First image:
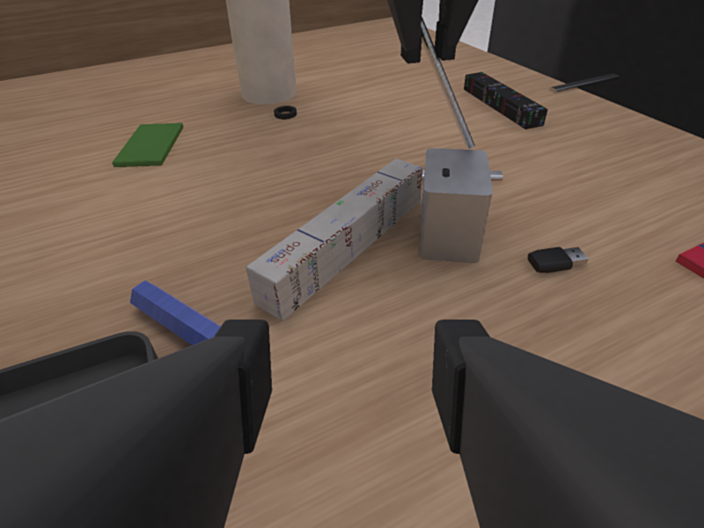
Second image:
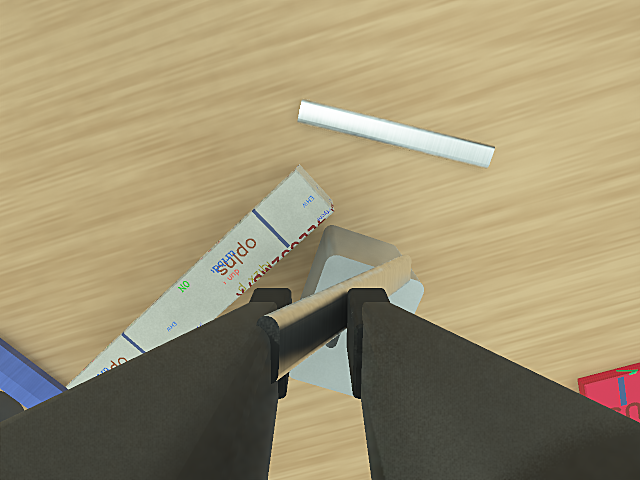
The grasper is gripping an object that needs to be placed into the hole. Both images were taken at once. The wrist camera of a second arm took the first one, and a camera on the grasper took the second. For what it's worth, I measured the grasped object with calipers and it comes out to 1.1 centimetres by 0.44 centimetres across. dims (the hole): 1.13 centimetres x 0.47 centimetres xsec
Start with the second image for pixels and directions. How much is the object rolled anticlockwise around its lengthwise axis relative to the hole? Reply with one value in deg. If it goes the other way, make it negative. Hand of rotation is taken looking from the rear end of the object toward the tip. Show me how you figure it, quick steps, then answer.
Across its tip, its midline runs from [403, 283] to [405, 254]
Matched to the hole, that would run from [399, 282] to [410, 255]
So it's rolled about 19° anticlockwise
Answer: 19

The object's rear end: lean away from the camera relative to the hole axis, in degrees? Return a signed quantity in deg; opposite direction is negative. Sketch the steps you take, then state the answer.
Tip at [404, 269]
50 mm back along its center line: [357, 297]
If it were straight, that would be at [449, 338]
The difference has a component of 52.0 px nearer to the camera
At about 3.69 px/mm, that's 52.0 / 3.69 = 14.1 mm
Its rear end leans asin(14.1 / 50) = 16° that way, so its tip points further from the camera
Answer: -16

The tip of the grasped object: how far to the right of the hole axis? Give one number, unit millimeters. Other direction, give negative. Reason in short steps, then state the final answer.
Tip at [404, 269], hole at [333, 335]
Gap along the axis ≈ 1.7 mm
Pushed straight in, it lands at [403, 267]
Its miss has a component of 86.3 px to the right
Scale that way ≈ 2.64 px/mm
Offset = 86.3 / 2.64 = 32.7 mm
Answer: 32.7

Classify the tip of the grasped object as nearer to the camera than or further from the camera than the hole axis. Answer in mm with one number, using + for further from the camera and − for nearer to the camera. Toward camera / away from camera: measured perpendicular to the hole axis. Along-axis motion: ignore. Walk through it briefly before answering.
The second image: tip at [404, 269], hole at [333, 335]
The first image: tip at [469, 145], hole at [445, 172]
Let g be the gap along the axis, d the offset away from the second image's camera, and s the offset to the right in the second image
s ≈ 32.7 mm
In the second image it looks -21.8 mm out along the axis: 0.48 g + 0.85 d - 0.19 s = -21.8
In the first image it looks 18.9 mm out along the axis: 0.87 g - 0.38 d + 0.31 s = 18.9
Solving: g = 1.7 mm, d = -19.3 mm
Answer: -19.3
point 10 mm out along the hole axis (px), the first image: [447, 157]
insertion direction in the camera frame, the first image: [0.03, 0.76, 0.65]
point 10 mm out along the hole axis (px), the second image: [334, 349]
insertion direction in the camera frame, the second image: [0.00, -0.26, 0.96]
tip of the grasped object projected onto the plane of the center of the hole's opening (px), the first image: [469, 147]

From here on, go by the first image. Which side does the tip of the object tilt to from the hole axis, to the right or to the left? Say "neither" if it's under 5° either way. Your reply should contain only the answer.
right

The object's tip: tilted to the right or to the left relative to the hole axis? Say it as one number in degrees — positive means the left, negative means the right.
-28

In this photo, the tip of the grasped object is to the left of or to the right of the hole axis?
right

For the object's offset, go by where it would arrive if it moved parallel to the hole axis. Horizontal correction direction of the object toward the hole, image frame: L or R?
L
